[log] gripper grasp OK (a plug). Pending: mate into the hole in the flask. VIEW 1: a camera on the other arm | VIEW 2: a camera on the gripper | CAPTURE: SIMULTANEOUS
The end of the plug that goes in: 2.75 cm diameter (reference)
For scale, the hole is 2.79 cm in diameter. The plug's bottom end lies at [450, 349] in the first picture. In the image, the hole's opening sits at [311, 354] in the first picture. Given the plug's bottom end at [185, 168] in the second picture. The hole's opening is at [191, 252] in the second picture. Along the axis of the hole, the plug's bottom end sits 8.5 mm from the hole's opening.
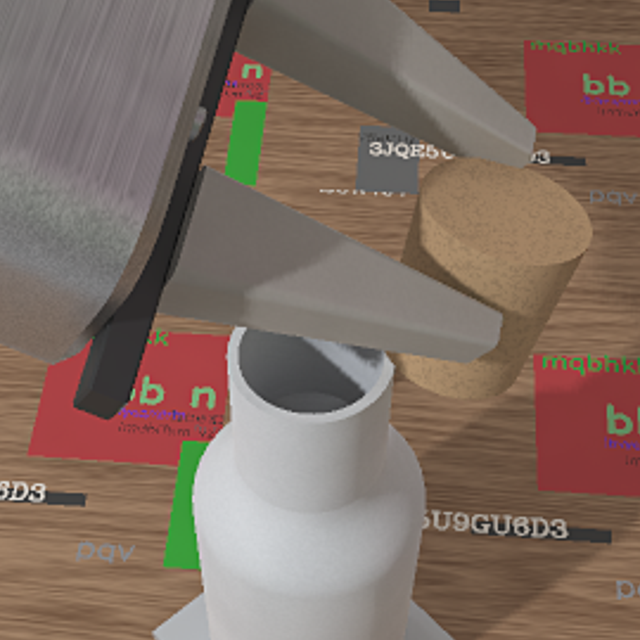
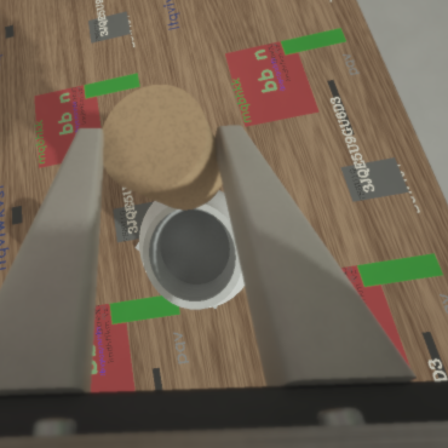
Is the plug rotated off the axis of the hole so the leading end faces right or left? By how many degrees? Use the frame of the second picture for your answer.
13.0 degrees right
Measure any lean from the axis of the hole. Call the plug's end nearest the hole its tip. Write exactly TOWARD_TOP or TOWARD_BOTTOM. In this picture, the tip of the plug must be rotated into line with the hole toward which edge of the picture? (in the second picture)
TOWARD_TOP
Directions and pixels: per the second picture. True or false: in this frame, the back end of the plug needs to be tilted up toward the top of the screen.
False
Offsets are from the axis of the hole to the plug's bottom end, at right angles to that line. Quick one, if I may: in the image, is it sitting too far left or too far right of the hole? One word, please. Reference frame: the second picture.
left
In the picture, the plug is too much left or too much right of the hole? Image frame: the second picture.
Too much left
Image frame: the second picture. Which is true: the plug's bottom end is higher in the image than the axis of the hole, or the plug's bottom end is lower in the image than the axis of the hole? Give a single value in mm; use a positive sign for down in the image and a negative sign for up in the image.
-25.8
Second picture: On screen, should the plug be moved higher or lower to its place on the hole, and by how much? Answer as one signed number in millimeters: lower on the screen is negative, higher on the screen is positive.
-25.8 mm
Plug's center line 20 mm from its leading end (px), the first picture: [485, 262]
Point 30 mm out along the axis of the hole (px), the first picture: [312, 245]
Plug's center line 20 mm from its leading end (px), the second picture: [164, 149]
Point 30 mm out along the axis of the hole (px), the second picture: [187, 263]
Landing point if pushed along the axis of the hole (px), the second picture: [186, 172]
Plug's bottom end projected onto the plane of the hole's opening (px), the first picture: [445, 378]
